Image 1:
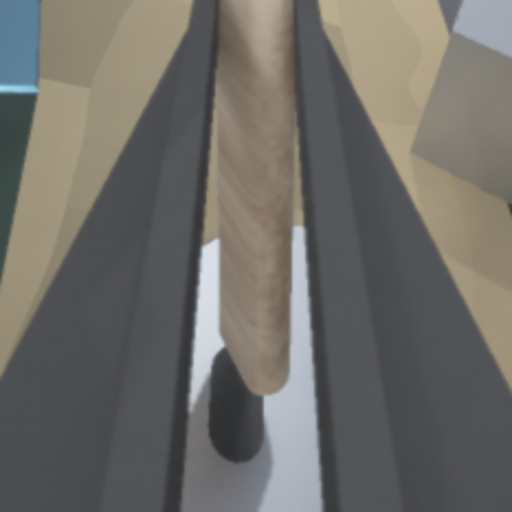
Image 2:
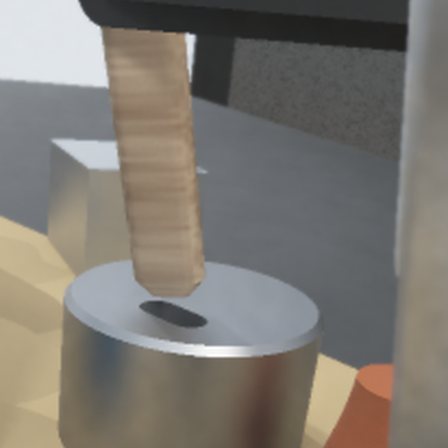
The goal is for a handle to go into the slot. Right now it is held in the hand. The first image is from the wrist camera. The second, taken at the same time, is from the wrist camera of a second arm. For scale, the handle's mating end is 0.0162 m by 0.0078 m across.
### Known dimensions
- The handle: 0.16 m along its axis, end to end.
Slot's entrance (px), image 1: [236, 399]
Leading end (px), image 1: [253, 366]
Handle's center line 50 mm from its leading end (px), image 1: [255, 107]
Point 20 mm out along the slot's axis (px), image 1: [265, 309]
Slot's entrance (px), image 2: [173, 313]
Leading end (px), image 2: [171, 292]
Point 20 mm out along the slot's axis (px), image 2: [182, 227]
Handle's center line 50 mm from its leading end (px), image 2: [146, 62]
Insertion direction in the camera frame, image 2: [-0.10, 0.92, 0.37]
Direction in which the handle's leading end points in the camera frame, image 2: [0.08, 0.87, 0.49]
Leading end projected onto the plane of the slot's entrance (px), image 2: [169, 308]
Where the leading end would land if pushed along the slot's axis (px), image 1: [247, 383]
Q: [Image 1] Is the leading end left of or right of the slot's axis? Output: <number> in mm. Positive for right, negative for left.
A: +0.9
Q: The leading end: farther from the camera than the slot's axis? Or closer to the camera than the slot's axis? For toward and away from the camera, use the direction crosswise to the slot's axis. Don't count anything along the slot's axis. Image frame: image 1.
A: Farther
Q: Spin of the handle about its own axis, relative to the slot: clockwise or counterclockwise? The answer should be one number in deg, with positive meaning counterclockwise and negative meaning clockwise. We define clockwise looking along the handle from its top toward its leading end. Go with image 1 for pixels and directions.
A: +29
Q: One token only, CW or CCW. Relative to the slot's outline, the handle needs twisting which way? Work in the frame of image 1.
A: CW
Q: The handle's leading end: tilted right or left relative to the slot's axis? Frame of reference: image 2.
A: Right
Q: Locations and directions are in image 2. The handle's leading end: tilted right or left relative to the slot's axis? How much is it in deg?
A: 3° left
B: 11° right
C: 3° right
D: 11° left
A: B
